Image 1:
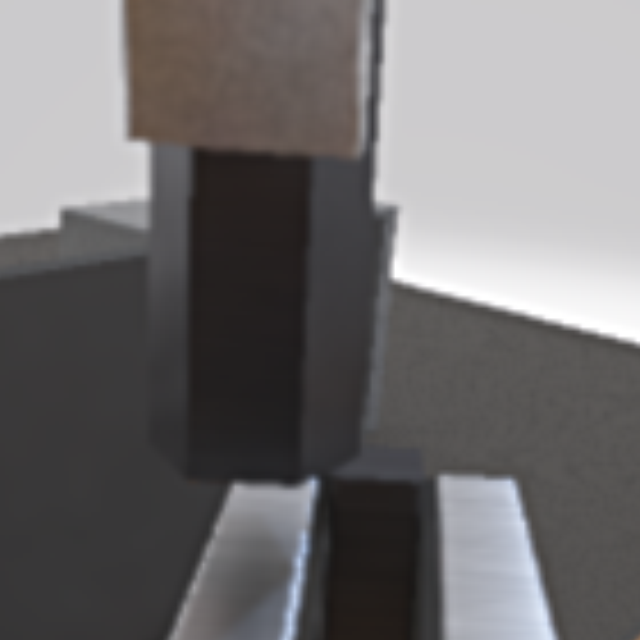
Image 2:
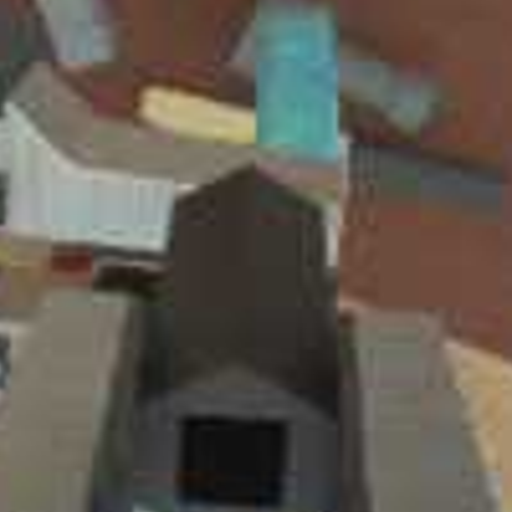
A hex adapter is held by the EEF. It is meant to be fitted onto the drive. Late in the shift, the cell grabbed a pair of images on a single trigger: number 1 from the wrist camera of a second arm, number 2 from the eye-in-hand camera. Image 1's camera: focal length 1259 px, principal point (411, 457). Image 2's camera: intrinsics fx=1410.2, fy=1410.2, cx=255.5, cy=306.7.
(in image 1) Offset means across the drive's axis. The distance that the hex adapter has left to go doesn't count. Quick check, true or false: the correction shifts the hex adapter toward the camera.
False
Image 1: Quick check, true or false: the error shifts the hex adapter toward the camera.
True
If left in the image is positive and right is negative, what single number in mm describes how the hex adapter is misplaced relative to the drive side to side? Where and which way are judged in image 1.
+12.8 mm
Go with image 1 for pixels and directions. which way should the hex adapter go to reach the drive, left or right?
right
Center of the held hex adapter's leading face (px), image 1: (254, 452)
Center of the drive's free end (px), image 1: (379, 462)
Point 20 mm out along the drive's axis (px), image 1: (391, 276)
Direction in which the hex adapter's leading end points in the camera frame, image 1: [-0.07, 0.93, 0.36]
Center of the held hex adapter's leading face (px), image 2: (246, 242)
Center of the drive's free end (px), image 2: (297, 325)
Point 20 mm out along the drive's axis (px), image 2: (297, 408)
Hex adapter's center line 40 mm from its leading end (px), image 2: (234, 419)
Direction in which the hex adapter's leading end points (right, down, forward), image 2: [0.02, -0.46, 0.89]
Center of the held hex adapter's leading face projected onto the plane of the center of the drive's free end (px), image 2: (247, 232)
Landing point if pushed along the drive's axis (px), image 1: (253, 479)
